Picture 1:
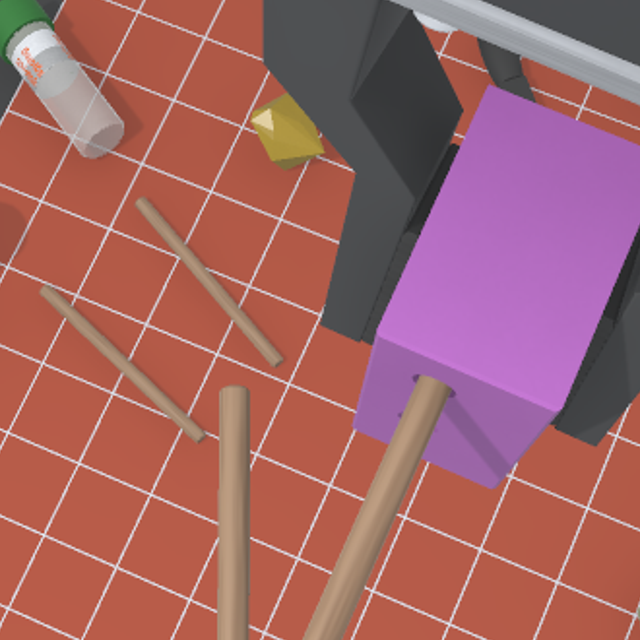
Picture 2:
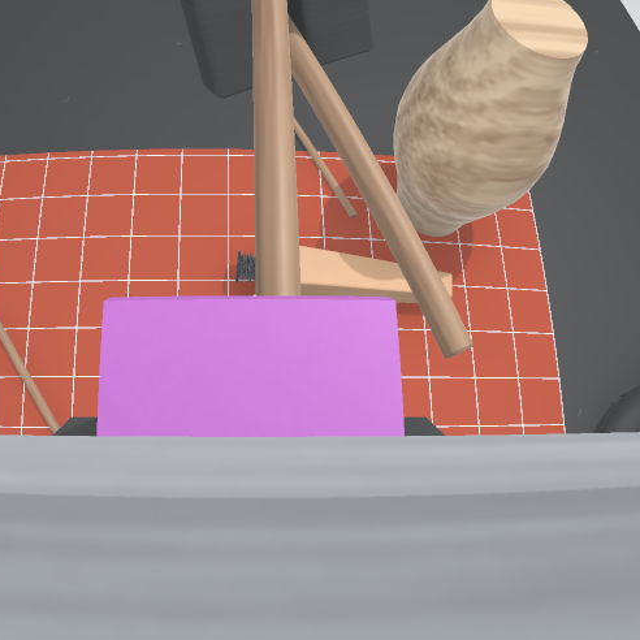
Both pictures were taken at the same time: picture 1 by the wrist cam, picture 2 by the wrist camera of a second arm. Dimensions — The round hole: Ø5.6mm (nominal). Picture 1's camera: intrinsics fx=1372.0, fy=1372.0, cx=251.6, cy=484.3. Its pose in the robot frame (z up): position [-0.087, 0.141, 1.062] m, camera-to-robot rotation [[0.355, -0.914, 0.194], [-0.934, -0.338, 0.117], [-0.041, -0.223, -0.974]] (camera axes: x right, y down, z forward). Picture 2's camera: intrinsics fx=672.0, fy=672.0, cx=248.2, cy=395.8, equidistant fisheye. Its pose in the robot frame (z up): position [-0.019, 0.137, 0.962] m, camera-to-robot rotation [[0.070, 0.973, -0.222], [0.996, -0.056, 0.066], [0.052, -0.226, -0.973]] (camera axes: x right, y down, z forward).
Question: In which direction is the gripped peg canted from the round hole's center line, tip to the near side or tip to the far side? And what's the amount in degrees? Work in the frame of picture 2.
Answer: far side, 11°

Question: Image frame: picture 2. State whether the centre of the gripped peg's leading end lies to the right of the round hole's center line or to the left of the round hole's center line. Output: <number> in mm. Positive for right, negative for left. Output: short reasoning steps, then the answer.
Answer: Tip at (459, 353), round hole at (270, 382)
Gap along the axis ≈ 4.8 mm
Pushed straight in, it lands at (463, 390)
Its miss has a component of 192.7 px right
Scale that way ≈ 8.46 px/mm
Offset = 192.7 / 8.46 = 22.8 mm
Answer: 22.8

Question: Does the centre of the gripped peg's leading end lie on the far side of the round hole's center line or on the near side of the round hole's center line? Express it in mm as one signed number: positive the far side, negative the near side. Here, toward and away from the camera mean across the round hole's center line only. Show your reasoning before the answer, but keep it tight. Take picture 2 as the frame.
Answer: Picture 2: tip at (459, 353), round hole at (270, 382)
Picture 1: tip at (234, 389), round hole at (417, 422)
Let g be the gap along the axis, d the offset away from picture 2's camera, and s the offset to the right in picture 2
s ≈ 22.8 mm
In picture 2 it looks 3.4 mm out along the axis: 0.97 g - 0.25 d + 0.04 s = 3.4
In picture 1 it looks 5.6 mm out along the axis: 0.96 g + 0.26 d - 0.05 s = 5.6
Solving: g = 4.7 mm, d = 8.4 mm
Answer: 8.4

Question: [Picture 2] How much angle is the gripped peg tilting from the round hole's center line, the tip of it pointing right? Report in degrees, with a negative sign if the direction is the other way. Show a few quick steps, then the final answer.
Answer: Tip at (459, 353)
30 mm back along its center line: (354, 151)
If it were straight, that would be at (434, 151)
The difference has a component of 82.6 px left
At about 7.23 px/mm, that's 82.6 / 7.23 = 11.4 mm
Its tail end leans asin(11.4 / 30) = 22° that way, so its tip points right
Answer: 22

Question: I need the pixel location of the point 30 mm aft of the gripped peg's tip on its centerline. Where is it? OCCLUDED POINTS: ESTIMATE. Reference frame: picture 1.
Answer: (233, 609)

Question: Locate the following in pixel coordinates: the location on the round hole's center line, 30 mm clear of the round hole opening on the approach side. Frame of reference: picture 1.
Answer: (324, 633)

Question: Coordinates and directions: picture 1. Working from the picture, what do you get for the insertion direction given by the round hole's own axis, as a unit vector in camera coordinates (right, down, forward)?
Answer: [0.41, -0.89, 0.18]

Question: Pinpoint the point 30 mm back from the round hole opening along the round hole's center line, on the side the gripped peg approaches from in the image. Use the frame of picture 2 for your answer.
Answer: (266, 158)

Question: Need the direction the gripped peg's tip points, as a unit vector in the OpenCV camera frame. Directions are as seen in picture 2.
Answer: [0.42, 0.90, -0.11]

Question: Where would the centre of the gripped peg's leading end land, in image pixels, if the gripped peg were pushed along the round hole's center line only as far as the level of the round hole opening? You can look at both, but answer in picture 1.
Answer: (249, 358)

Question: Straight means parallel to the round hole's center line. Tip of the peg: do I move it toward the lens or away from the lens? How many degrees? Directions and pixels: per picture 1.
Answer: Toward the lens, 8°

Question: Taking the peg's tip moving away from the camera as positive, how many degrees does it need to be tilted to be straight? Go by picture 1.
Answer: -8°
